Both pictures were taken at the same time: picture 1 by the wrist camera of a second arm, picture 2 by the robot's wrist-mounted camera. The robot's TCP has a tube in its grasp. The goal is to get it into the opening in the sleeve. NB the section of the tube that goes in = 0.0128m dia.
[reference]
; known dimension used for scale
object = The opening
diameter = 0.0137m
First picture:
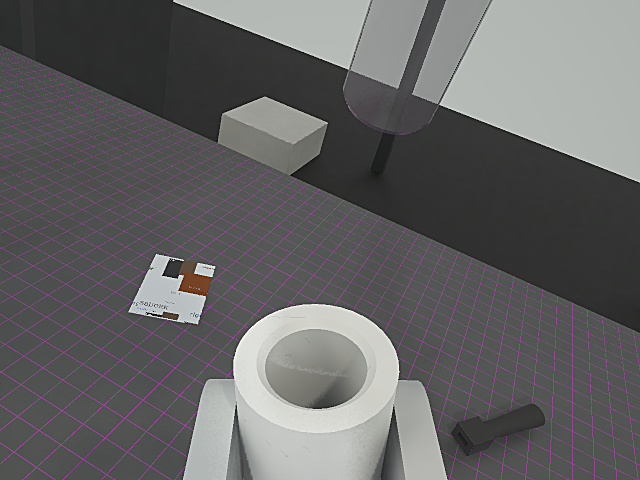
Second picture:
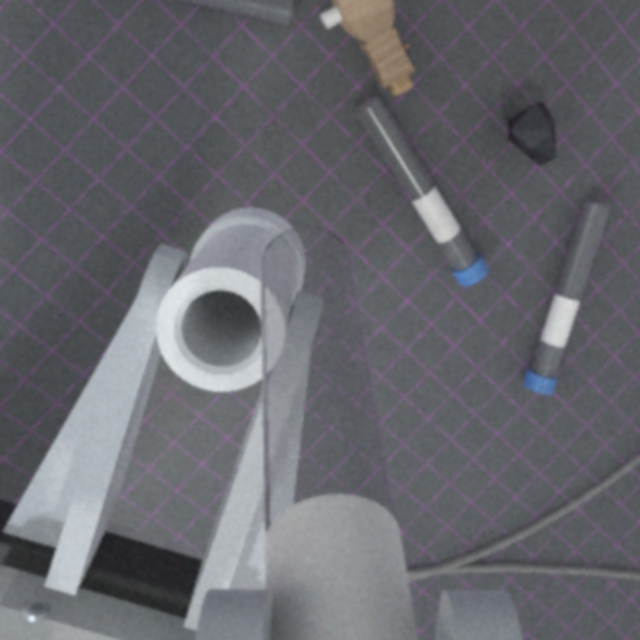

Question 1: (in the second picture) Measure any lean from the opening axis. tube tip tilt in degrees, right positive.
-4
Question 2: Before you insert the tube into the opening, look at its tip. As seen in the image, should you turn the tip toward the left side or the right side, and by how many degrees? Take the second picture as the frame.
The right side, 4 degrees
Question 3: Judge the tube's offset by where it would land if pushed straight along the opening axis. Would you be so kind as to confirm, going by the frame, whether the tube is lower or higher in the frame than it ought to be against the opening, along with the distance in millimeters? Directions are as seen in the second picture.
Higher, 17.1 mm
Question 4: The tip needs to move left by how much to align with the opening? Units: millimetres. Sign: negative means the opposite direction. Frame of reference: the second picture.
15.7
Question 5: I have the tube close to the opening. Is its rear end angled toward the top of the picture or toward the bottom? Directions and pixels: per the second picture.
Bottom
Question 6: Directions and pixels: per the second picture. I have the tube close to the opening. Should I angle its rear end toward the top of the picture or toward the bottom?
Top
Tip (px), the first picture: [386, 105]
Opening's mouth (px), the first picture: [316, 360]
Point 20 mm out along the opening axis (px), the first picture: [321, 236]
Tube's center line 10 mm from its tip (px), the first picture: [412, 40]
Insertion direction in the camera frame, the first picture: [-0.03, 0.82, 0.58]
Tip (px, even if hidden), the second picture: [306, 263]
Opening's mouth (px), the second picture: [220, 330]
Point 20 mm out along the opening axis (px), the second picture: [204, 366]
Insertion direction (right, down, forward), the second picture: [-0.03, -0.25, 0.97]
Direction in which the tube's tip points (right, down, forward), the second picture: [-0.10, -0.57, 0.81]
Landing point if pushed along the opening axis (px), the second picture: [311, 230]
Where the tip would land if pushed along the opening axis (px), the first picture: [369, 262]
